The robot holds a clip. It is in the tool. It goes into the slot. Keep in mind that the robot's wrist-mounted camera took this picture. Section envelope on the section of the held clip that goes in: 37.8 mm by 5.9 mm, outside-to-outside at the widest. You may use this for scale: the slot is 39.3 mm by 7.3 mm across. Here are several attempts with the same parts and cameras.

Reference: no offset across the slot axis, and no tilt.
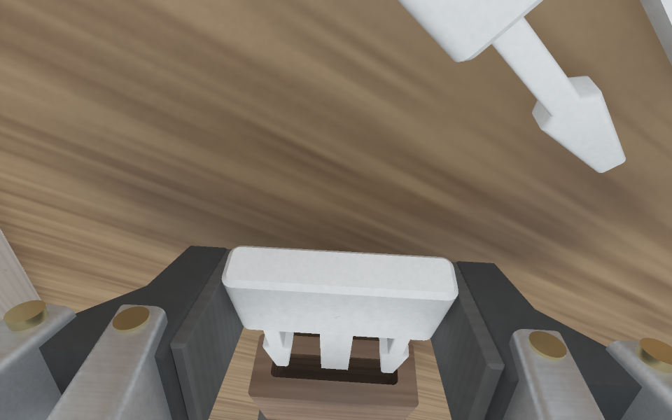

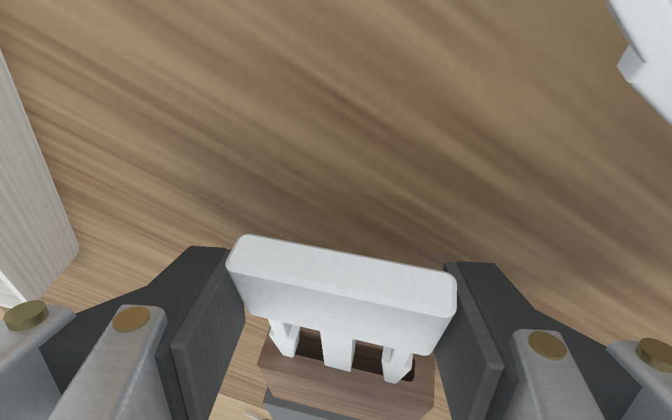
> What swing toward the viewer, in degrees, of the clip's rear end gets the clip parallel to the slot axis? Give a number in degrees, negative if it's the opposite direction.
0
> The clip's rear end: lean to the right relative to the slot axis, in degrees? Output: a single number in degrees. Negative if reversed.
-2
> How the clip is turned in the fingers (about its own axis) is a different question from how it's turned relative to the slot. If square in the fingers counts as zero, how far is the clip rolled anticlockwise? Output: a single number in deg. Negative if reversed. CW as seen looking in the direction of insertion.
-11
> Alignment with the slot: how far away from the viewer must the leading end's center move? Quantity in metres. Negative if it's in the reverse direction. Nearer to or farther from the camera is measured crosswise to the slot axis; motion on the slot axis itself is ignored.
0.0019
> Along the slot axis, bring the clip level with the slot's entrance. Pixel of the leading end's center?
[339, 359]
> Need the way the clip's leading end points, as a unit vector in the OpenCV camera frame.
[0.02, 0.65, 0.76]

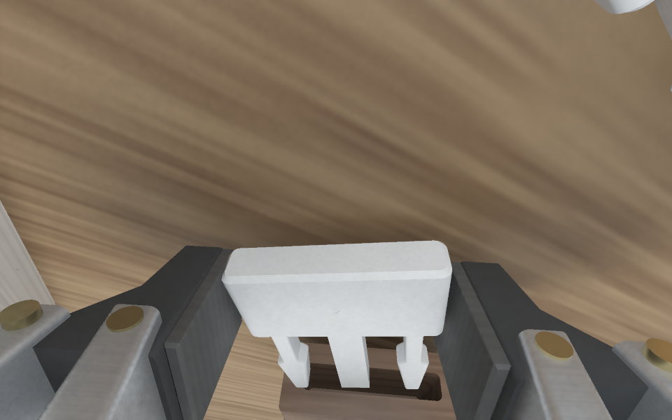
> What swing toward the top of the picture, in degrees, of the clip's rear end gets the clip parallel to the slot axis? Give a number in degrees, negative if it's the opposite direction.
-9
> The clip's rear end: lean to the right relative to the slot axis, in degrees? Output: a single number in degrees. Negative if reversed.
-8
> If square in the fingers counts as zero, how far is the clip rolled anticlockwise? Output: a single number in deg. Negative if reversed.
-1
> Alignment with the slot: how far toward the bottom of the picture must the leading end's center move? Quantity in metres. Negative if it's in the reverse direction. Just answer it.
0.0003
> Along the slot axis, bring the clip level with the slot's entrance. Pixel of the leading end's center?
[355, 380]
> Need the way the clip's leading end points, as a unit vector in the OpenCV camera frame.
[0.13, 0.75, 0.65]

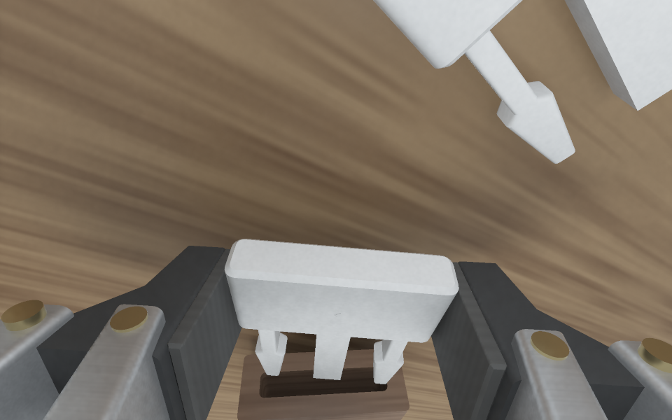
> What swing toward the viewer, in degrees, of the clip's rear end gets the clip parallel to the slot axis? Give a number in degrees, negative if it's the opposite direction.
0
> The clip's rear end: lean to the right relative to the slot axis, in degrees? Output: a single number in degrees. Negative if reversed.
1
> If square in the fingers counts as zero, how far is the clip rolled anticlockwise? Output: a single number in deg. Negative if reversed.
0
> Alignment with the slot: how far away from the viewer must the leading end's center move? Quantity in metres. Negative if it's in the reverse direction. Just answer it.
0.0004
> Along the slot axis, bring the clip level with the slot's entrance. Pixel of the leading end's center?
[325, 383]
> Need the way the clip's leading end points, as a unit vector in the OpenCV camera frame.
[-0.08, 0.71, 0.70]

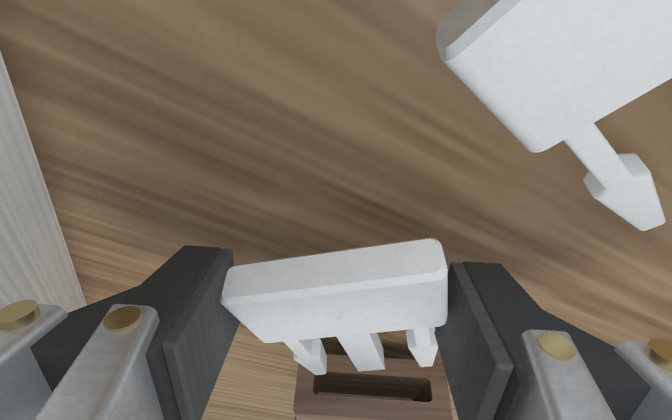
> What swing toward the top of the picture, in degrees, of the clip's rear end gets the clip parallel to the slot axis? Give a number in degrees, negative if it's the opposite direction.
-1
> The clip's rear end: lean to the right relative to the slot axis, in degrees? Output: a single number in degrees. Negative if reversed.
-15
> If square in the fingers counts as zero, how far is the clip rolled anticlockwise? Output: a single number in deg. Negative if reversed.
3
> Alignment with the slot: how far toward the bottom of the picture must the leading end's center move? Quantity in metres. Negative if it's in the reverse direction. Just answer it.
0.0018
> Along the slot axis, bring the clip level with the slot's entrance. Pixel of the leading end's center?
[364, 380]
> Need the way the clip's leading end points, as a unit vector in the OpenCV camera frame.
[0.24, 0.65, 0.72]

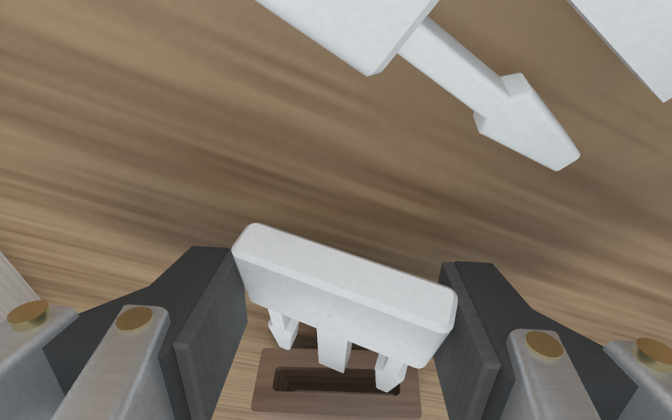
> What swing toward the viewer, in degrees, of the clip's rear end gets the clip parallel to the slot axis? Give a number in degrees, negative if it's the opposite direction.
-3
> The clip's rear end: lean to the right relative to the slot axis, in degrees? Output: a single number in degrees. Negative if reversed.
6
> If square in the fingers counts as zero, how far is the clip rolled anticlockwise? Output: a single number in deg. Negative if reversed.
-18
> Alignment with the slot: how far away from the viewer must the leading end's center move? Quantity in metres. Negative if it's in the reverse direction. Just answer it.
-0.0025
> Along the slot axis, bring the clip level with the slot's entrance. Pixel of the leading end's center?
[338, 370]
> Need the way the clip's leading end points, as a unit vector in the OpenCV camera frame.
[-0.02, 0.65, 0.76]

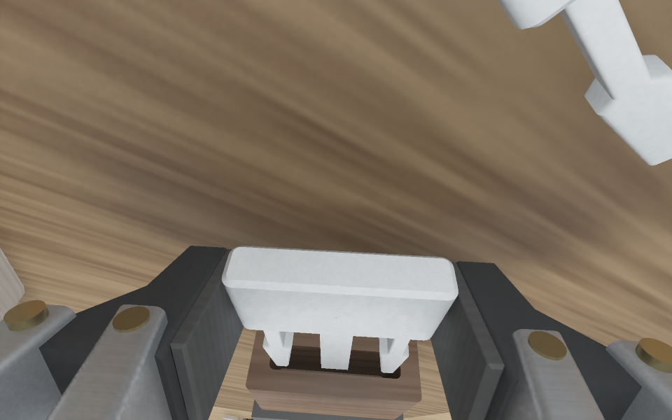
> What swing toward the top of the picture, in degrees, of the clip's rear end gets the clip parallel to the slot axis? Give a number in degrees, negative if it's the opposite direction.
-2
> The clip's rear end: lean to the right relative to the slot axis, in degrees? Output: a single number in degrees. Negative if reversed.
-2
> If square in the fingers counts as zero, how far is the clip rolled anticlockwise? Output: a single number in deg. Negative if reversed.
0
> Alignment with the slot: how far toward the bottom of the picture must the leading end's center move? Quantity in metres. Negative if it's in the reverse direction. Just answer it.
-0.0004
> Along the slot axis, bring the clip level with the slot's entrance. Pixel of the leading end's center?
[334, 362]
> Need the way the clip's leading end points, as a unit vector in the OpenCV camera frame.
[-0.02, 0.65, 0.76]

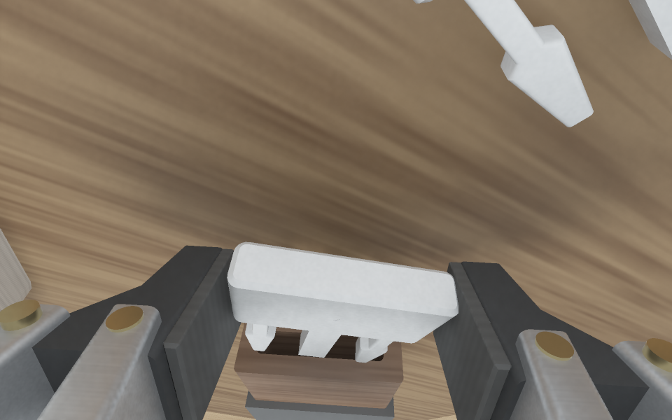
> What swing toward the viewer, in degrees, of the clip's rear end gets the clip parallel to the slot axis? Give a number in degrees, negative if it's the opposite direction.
-6
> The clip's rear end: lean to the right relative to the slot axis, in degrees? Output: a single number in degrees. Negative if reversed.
9
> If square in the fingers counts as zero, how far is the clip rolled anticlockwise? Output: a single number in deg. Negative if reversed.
0
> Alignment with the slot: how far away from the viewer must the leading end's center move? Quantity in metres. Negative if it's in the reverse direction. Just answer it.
0.0019
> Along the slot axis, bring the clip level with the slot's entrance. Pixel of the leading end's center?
[312, 352]
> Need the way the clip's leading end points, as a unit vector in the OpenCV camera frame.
[-0.19, 0.57, 0.80]
